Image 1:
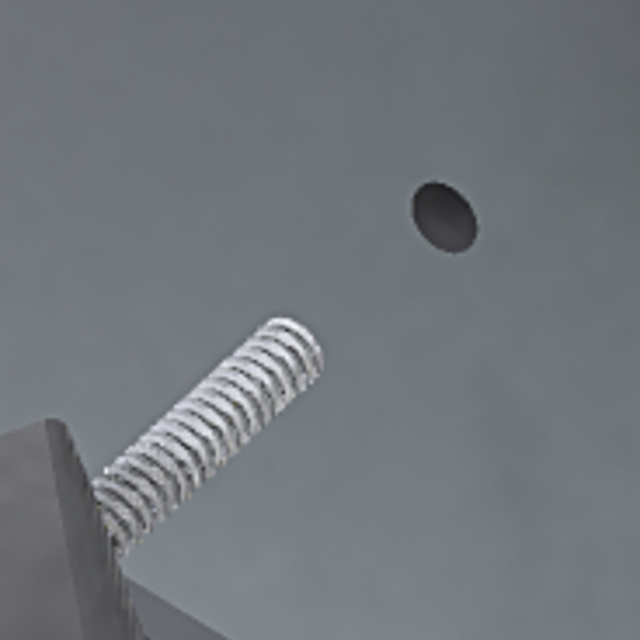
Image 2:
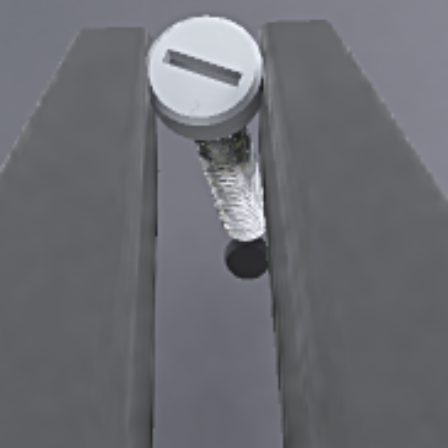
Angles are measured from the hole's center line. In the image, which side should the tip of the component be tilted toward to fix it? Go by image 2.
Left
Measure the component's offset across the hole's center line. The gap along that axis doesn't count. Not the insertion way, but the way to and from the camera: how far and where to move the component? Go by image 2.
0.7 mm farther from the camera
